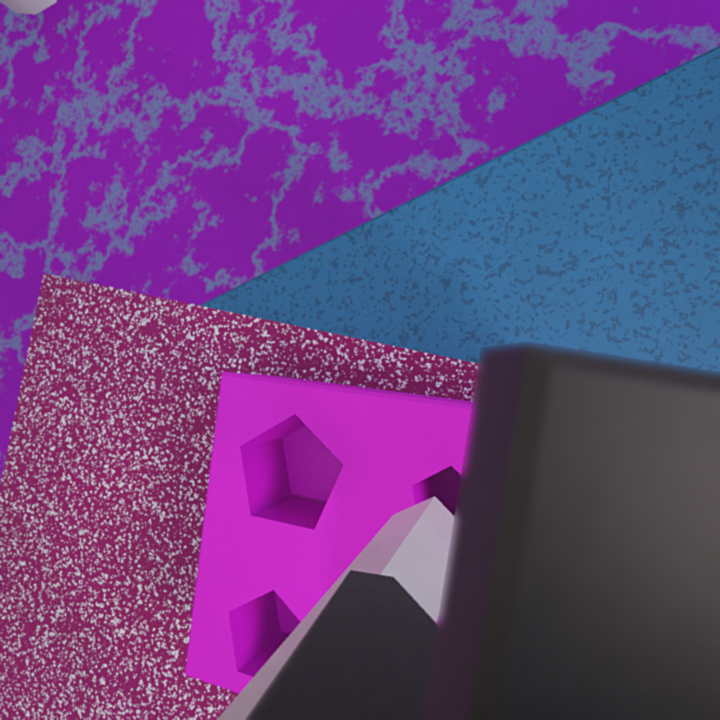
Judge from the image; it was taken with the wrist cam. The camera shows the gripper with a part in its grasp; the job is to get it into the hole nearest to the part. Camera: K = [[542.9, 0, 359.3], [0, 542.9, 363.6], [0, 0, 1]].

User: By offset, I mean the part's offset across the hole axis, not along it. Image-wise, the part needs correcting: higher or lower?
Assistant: Higher
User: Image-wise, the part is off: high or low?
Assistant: Low
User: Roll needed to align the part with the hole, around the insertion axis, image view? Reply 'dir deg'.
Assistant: ccw 2
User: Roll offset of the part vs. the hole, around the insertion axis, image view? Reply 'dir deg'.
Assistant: cw 2
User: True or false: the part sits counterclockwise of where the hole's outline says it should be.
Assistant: False.
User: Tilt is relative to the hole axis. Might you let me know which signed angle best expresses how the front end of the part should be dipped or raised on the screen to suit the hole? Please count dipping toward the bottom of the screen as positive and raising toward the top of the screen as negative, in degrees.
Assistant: +5°
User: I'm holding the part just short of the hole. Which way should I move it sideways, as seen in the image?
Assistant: Left.
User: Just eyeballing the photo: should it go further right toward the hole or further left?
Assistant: It should go further left.
